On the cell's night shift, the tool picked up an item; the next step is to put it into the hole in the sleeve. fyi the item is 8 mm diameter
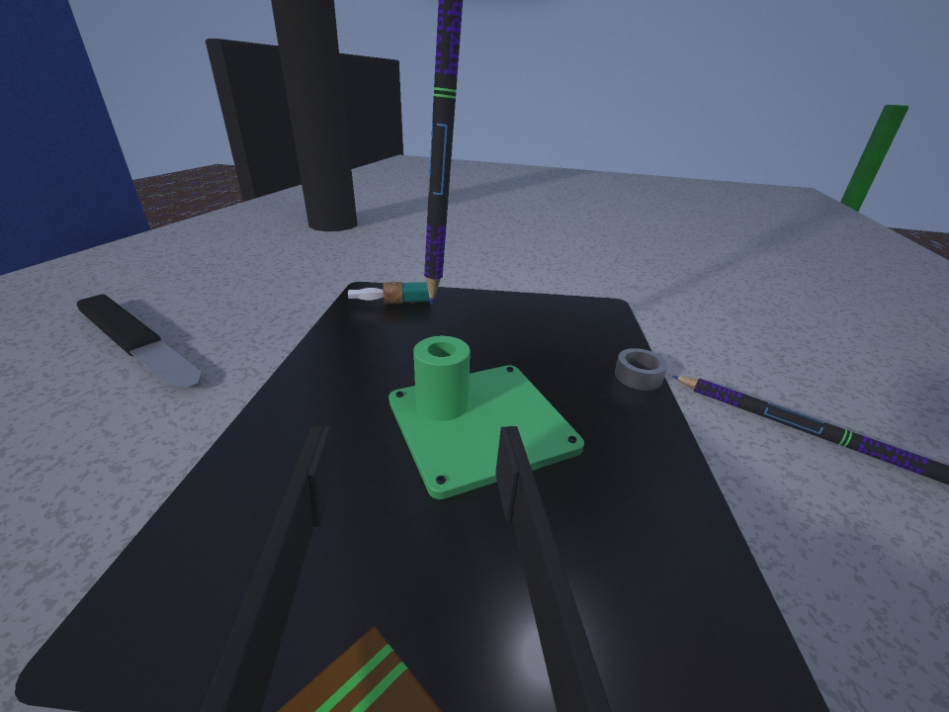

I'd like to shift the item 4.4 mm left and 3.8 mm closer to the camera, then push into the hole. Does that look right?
Not yet. That move goes the wrong way. Tilt the item's upper end 4 deg left and 2 deg closer to the camera, pivoting on its lower end. Move the item 4.4 mm right and 3.8 mm closer to the camera. Then push it straight in.
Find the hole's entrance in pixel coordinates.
(441, 349)
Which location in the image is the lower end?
(431, 304)
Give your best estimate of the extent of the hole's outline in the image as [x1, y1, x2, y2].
[427, 342, 456, 357]
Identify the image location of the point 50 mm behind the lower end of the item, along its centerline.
(439, 186)
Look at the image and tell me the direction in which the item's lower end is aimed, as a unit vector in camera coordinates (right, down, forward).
[-0.11, 0.87, 0.49]
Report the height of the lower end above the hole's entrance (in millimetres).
21.3 mm
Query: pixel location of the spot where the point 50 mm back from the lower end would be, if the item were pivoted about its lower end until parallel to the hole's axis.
(429, 186)
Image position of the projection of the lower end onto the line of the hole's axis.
(441, 307)
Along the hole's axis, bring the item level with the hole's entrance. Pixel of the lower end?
(432, 345)
